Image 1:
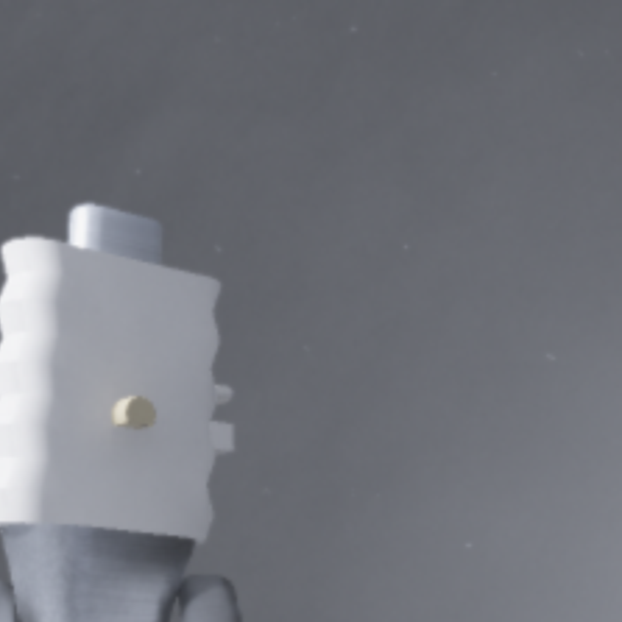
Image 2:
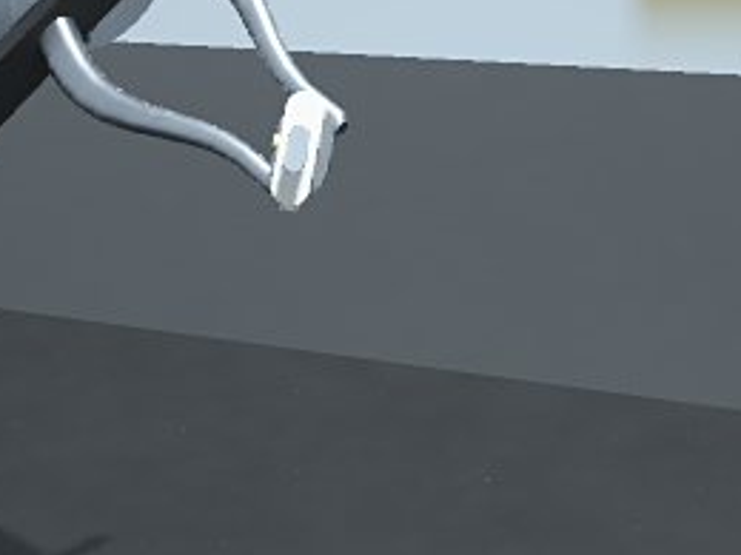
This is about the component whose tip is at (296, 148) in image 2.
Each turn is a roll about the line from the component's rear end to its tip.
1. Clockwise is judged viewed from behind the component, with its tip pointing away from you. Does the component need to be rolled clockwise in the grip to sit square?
no
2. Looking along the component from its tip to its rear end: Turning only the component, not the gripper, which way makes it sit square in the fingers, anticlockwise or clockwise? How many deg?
clockwise, 31.2 degrees
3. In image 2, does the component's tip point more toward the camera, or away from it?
toward
